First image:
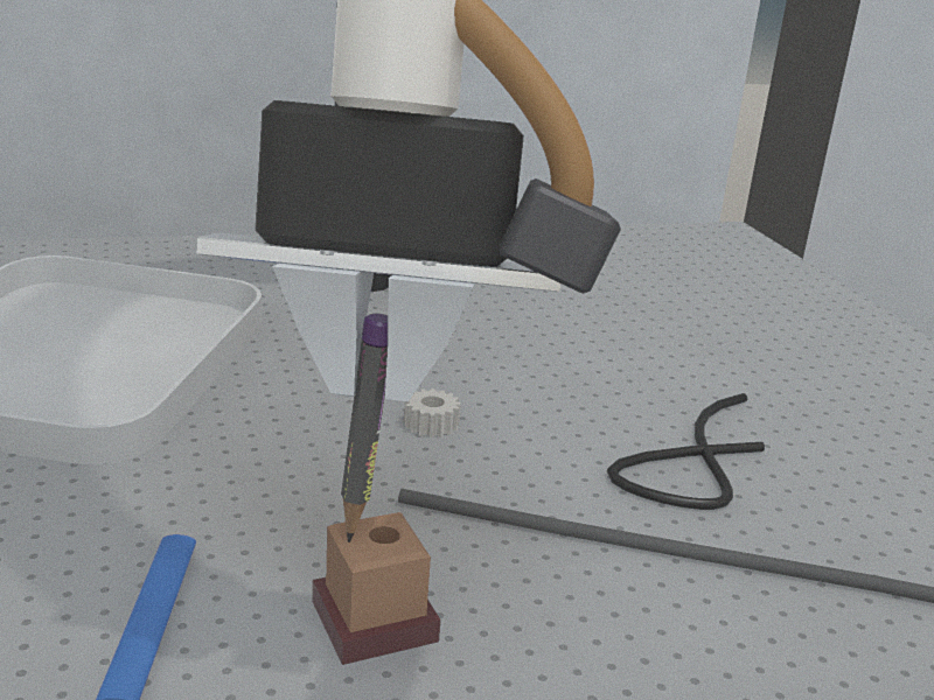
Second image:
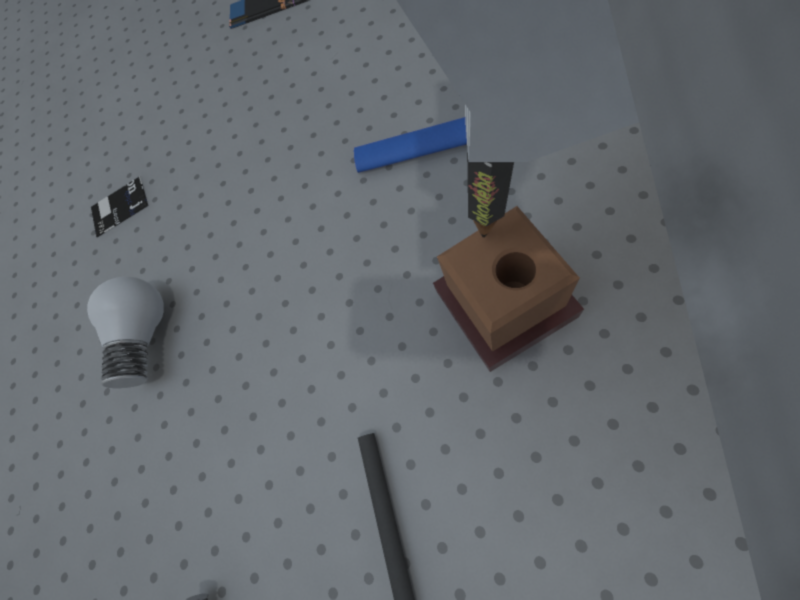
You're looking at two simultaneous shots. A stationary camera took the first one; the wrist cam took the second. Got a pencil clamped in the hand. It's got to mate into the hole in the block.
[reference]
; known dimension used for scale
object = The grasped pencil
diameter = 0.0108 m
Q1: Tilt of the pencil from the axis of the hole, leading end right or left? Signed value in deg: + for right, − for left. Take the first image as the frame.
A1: -5
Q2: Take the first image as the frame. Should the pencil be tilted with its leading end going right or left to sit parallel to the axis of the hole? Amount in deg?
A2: Right, 5 deg
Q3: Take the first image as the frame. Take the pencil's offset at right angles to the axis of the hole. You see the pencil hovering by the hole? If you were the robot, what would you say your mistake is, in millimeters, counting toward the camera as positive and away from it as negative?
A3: +6.5 mm
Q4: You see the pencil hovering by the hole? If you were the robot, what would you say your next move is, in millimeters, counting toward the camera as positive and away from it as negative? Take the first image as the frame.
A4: -6.5 mm
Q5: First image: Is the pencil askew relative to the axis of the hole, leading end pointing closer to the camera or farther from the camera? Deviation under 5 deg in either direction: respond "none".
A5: none
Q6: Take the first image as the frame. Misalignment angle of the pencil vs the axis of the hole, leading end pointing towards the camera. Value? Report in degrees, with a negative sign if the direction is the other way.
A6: 3
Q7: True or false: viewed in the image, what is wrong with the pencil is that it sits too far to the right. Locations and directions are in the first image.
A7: False
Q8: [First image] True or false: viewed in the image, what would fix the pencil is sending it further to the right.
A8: True
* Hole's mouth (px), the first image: (384, 533)
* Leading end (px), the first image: (349, 541)
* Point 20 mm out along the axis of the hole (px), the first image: (386, 488)
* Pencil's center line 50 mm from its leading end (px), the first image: (365, 421)
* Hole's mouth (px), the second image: (515, 268)
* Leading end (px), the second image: (483, 236)
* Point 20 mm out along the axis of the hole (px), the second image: (518, 237)
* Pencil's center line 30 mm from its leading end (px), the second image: (487, 186)
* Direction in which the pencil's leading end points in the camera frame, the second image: [0.18, 0.25, 0.95]
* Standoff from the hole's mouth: 0.2 mm
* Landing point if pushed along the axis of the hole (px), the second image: (483, 236)
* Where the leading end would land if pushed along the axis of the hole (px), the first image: (349, 542)
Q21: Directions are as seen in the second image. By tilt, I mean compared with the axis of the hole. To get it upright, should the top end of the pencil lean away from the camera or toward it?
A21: away
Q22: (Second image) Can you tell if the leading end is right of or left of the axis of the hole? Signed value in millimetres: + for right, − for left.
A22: -9.3
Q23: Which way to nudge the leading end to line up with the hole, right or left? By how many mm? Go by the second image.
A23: Right, 9.3 mm
